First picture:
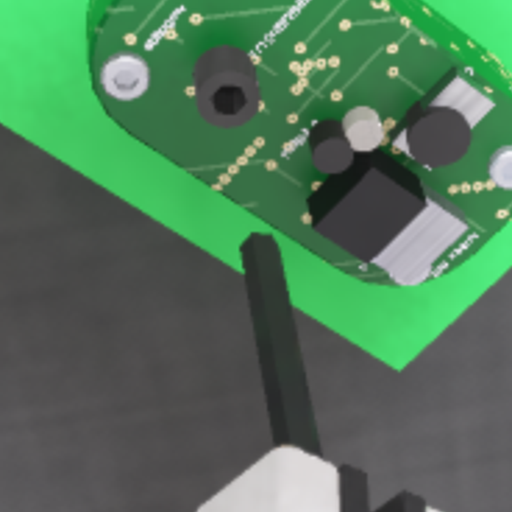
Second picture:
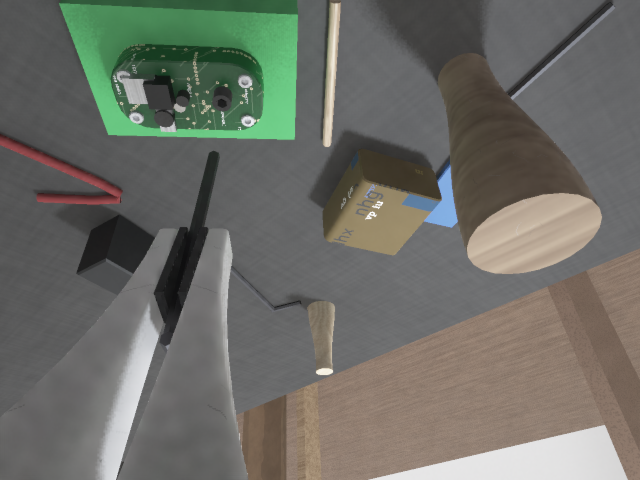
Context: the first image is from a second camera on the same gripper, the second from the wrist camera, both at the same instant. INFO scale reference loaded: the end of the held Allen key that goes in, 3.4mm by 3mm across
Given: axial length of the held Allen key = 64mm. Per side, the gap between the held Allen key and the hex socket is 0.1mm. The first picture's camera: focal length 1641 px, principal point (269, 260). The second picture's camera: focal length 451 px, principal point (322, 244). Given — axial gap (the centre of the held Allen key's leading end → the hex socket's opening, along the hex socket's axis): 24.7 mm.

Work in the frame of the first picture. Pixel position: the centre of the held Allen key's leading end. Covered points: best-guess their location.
(259, 245)
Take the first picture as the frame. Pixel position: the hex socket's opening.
(228, 100)
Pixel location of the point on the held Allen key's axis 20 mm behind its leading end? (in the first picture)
(291, 414)
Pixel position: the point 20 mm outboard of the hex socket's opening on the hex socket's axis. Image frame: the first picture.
(248, 218)
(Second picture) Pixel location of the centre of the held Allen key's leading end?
(214, 154)
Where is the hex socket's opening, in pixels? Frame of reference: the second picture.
(221, 103)
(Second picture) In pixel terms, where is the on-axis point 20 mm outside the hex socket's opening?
(215, 142)
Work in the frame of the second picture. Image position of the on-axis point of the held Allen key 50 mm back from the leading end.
(180, 295)
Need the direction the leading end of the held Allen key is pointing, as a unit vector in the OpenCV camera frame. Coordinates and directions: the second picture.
[0.00, -0.77, 0.64]
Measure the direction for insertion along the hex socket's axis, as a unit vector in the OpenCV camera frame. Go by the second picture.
[-0.05, -0.79, 0.61]
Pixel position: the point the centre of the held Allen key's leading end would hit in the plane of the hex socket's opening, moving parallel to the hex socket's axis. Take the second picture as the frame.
(222, 105)
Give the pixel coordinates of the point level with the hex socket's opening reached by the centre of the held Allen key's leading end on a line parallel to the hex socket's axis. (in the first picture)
(232, 95)
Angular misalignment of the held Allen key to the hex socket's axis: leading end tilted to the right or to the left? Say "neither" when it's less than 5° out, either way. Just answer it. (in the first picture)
neither
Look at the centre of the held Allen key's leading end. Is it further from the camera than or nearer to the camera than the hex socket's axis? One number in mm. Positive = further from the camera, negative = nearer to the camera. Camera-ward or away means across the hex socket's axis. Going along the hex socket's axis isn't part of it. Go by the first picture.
-0.4
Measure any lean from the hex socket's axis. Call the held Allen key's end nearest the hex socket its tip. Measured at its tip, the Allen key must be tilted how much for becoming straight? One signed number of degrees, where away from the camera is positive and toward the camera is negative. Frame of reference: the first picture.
+3°
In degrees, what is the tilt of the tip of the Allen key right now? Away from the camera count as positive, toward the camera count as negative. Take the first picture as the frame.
-3°
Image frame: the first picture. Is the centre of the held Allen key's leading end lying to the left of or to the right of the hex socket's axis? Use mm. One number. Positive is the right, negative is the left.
0.5
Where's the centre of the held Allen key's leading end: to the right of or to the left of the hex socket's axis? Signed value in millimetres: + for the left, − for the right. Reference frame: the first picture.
-0.5
